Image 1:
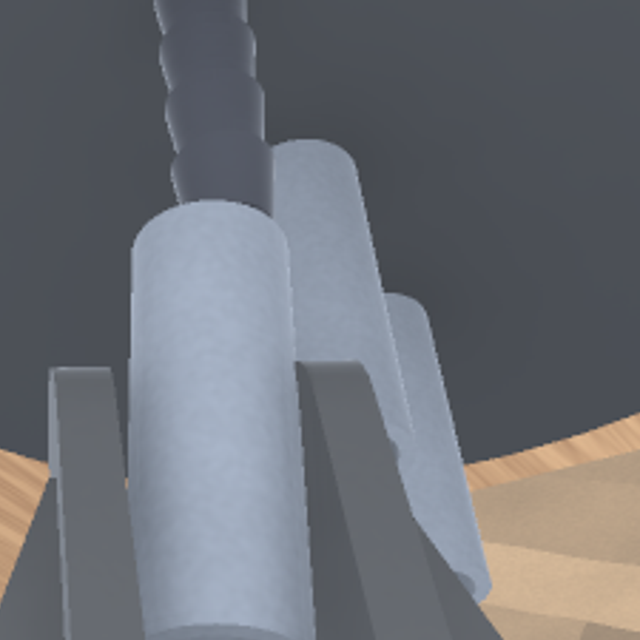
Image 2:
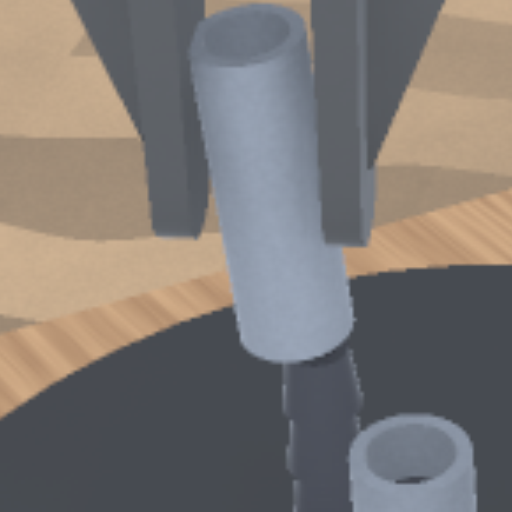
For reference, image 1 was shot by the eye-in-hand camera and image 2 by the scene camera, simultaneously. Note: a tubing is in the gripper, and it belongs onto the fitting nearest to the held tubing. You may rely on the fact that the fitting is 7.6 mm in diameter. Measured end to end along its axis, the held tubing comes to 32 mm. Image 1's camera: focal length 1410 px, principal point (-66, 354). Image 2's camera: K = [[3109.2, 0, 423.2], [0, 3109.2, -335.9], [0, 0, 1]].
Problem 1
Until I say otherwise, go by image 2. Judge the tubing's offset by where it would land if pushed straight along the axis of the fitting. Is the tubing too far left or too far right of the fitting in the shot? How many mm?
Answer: Left, 2 mm
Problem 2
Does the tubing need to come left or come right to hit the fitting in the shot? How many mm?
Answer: Right, 2 mm
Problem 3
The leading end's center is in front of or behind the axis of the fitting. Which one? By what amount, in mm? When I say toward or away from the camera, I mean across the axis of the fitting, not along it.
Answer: 0 mm
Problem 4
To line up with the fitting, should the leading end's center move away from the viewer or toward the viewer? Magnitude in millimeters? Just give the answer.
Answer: 0 mm
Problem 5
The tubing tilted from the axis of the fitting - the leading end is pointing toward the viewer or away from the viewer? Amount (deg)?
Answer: toward, 1°
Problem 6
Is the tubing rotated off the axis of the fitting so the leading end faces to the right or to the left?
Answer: right
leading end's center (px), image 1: (209, 251)
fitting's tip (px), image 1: (231, 231)
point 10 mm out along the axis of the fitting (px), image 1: (246, 341)
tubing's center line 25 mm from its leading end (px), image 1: (216, 563)
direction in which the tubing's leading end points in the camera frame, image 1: [0.10, -0.78, 0.62]
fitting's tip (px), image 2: (317, 346)
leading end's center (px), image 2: (297, 328)
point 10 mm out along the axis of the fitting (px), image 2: (309, 257)
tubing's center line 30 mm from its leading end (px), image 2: (249, 52)
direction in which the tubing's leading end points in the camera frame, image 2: [0.13, 0.91, 0.41]
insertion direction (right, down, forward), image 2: [0.06, 0.91, 0.41]
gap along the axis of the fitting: 2 mm
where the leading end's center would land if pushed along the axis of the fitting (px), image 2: (299, 346)
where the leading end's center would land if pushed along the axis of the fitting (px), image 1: (206, 231)
